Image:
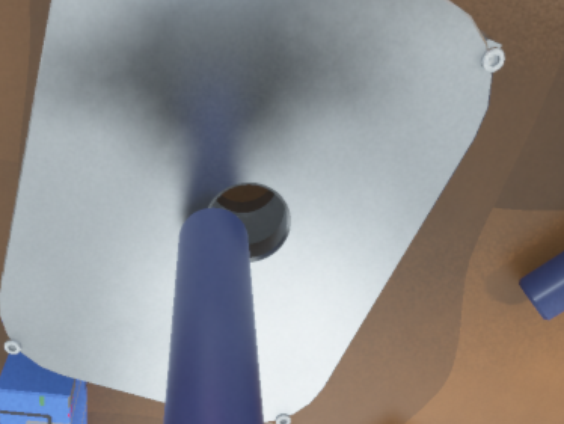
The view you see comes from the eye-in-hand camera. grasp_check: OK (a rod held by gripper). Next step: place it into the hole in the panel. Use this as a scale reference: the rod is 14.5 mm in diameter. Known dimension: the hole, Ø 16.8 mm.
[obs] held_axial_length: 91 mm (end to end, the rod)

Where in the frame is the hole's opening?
(247, 224)
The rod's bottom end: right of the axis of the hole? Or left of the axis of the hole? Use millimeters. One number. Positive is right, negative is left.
-7.3
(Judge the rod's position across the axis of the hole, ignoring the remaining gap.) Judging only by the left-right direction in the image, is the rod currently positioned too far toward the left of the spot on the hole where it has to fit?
Yes
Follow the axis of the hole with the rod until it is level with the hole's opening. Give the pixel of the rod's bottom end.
(213, 231)
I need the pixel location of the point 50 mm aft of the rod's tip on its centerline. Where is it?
(213, 392)
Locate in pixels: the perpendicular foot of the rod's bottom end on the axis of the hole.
(248, 230)
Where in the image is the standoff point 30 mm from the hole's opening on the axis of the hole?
(254, 301)
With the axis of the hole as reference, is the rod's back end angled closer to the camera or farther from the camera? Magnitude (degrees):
0 deg
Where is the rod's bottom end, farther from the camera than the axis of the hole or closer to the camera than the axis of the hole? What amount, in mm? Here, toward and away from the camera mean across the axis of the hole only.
farther, 1.3 mm
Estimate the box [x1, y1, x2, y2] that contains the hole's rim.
[207, 185, 287, 259]
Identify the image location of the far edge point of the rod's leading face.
(214, 264)
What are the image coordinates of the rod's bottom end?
(213, 238)
